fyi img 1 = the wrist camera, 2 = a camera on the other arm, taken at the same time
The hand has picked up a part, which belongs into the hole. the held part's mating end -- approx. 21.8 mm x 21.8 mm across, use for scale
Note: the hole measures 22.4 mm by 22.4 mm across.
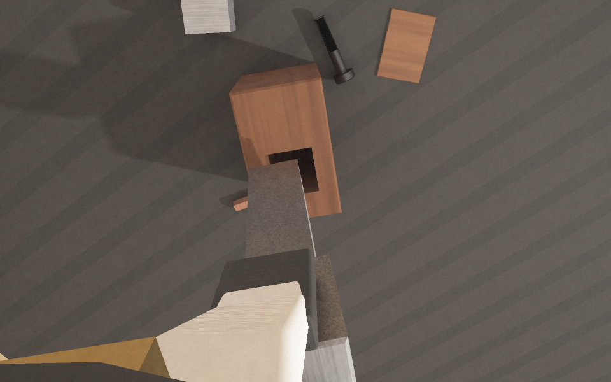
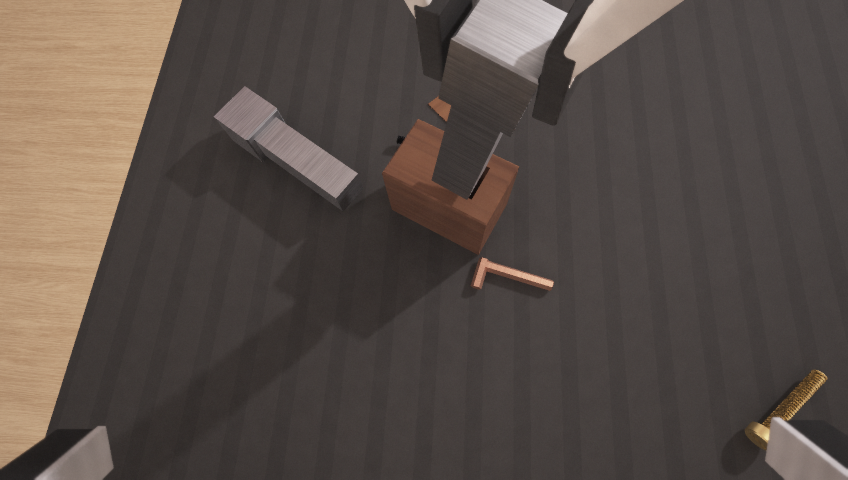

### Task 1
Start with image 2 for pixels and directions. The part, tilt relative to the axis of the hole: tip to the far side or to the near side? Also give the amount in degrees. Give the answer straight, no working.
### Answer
1° to the far side
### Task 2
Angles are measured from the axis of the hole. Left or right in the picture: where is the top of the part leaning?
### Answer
Right
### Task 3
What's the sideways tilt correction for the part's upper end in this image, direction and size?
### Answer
Left, 8°
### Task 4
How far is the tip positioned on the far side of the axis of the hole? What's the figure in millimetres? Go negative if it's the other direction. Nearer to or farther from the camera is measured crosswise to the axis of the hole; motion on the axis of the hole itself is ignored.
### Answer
-5.9
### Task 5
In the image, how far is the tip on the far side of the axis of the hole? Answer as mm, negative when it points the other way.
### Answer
-5.9
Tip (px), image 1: [278, 184]
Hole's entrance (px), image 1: [292, 173]
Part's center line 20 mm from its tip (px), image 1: [280, 208]
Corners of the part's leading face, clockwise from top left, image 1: [248, 168], [297, 158], [305, 200], [259, 209]
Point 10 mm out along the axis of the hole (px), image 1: [292, 181]
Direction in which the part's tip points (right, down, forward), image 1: [-0.09, -0.49, 0.86]
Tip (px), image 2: [458, 174]
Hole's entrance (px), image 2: [463, 175]
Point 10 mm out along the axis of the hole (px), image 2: [464, 166]
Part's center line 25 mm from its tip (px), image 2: [467, 151]
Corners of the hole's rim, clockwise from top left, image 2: [455, 151], [490, 168], [471, 199], [436, 182]
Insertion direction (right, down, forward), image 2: [0.04, 0.33, 0.94]
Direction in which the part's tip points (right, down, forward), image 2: [-0.10, 0.30, 0.95]
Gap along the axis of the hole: 11.8 mm
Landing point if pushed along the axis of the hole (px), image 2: [457, 184]
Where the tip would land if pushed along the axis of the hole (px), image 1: [278, 175]
